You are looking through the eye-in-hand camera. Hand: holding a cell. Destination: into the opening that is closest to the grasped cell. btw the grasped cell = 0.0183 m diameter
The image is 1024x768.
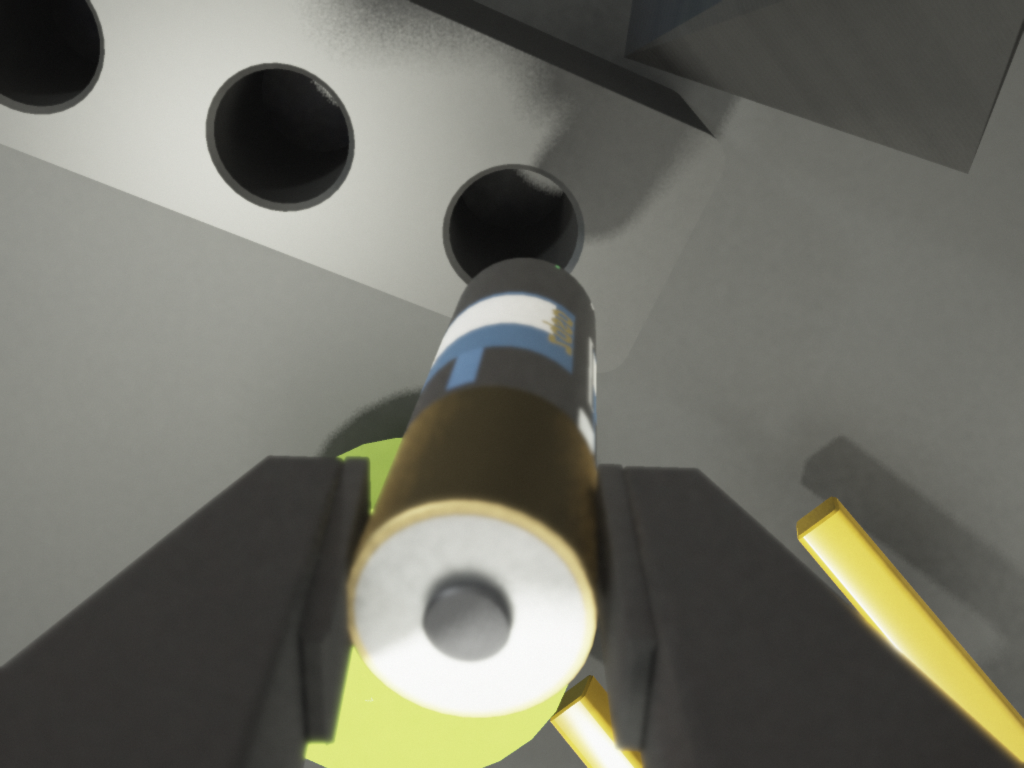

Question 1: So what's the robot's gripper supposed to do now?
Swing the cell's back end 5° right and 4° away from the camera, pivoting on its tip. Move the cell 1 mm left. Then guide it straight in.
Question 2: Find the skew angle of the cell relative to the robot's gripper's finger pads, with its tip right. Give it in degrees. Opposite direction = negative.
5
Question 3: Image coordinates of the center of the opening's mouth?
[513, 234]
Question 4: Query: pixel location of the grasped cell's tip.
[525, 325]
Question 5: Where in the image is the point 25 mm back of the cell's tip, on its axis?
[510, 400]
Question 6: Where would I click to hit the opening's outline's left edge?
[448, 237]
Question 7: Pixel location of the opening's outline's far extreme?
[516, 295]
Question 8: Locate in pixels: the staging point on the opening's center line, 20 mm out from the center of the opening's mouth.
[514, 277]
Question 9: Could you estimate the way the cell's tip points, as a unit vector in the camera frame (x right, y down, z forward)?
[0.07, -0.37, 0.93]
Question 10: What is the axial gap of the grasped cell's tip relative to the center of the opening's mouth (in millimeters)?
37
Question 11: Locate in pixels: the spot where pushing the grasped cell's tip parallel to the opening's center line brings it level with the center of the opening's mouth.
[520, 236]
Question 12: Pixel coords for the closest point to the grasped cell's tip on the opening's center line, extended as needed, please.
[516, 323]
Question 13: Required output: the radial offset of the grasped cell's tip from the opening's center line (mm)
1
